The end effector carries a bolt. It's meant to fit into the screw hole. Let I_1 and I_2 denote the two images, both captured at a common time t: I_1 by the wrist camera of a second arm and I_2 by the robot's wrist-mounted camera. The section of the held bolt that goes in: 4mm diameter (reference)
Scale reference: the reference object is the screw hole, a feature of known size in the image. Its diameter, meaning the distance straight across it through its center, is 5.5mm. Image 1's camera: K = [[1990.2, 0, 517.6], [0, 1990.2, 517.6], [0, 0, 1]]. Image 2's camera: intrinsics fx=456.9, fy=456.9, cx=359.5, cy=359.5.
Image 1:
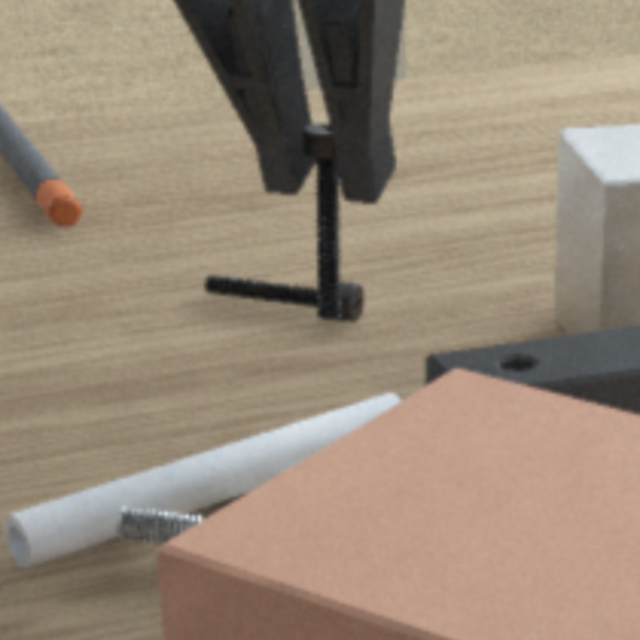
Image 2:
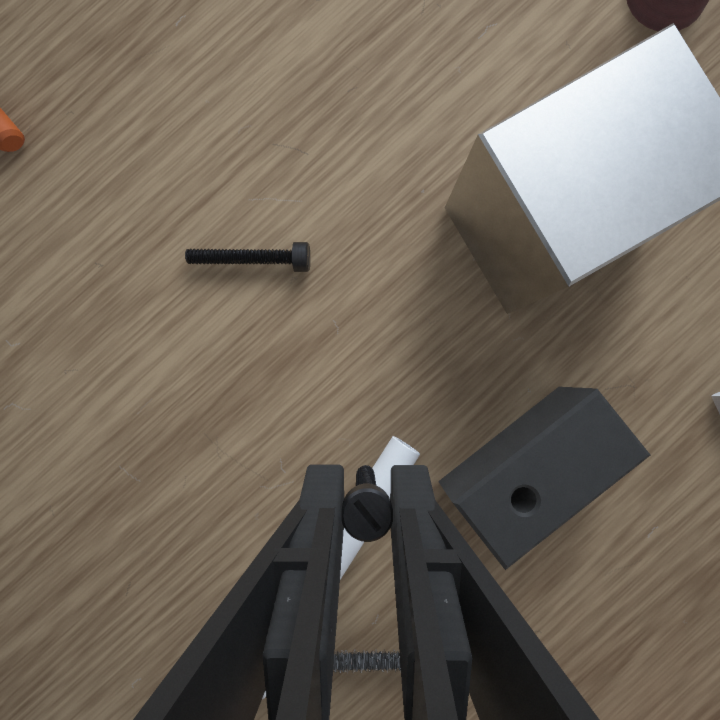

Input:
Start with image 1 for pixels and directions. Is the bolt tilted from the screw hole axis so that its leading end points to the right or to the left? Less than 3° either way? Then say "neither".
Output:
neither

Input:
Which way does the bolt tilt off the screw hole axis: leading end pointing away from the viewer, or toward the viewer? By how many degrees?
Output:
1.0° toward

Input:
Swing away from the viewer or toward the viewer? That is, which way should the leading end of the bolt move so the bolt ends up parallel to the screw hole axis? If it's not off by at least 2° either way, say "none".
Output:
none

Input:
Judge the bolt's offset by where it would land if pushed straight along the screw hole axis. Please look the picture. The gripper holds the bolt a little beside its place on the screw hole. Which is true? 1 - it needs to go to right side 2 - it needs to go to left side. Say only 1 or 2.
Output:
1

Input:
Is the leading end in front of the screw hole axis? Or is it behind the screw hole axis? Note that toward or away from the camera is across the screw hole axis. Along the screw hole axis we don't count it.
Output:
Behind

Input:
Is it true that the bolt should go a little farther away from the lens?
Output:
No
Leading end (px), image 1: (328, 316)
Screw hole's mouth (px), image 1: (517, 362)
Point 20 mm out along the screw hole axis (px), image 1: (519, 241)
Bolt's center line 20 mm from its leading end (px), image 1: (327, 198)
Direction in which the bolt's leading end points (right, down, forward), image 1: [-0.03, 0.90, 0.44]
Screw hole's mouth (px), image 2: (524, 500)
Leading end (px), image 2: (365, 474)
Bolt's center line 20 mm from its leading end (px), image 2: (366, 496)
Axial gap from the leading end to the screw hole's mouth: 1.3 mm
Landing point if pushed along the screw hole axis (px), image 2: (365, 473)
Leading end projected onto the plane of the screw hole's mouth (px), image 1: (329, 324)

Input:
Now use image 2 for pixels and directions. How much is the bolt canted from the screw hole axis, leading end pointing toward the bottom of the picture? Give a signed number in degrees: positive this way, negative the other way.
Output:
1.3

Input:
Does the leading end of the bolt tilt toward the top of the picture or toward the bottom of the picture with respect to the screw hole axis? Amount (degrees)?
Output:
1.3° down
